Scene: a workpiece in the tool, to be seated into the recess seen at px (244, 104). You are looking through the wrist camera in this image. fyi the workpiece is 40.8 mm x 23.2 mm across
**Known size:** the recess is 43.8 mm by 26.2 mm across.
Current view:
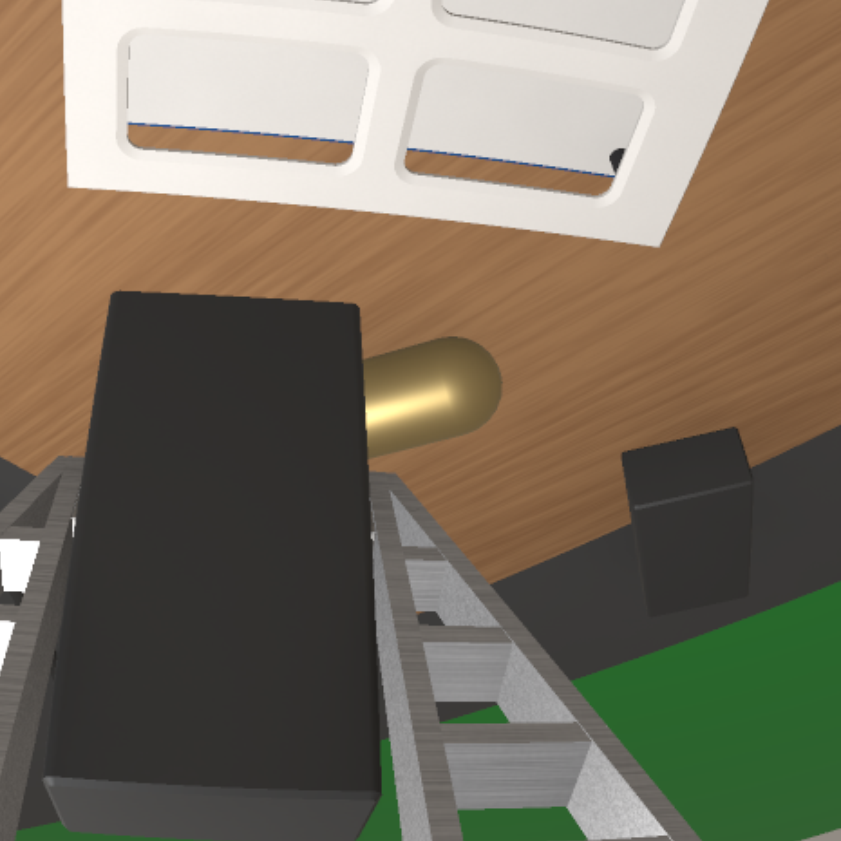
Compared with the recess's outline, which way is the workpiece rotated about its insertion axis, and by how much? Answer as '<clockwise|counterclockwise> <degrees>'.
counterclockwise 2.1
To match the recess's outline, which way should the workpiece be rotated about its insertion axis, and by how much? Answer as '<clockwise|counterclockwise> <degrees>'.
clockwise 2.1
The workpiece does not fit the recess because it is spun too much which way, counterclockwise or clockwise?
counterclockwise
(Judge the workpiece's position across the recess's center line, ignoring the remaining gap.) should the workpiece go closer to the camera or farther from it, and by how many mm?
closer to the camera, 20 mm
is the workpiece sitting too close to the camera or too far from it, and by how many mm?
too far from the camera, 20 mm
